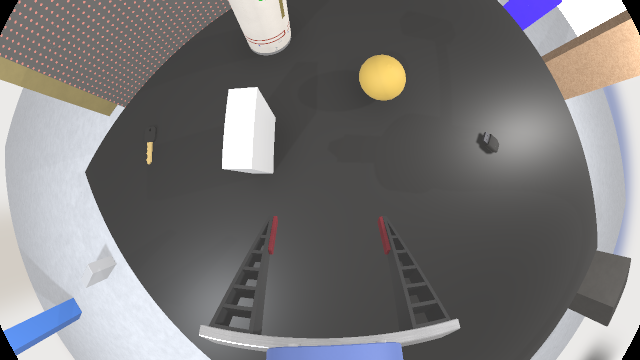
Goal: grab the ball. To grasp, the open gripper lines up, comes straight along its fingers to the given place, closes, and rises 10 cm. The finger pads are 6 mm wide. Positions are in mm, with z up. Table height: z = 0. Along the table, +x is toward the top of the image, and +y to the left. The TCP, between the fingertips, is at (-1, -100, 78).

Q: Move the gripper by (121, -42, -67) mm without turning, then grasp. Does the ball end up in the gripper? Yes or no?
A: No
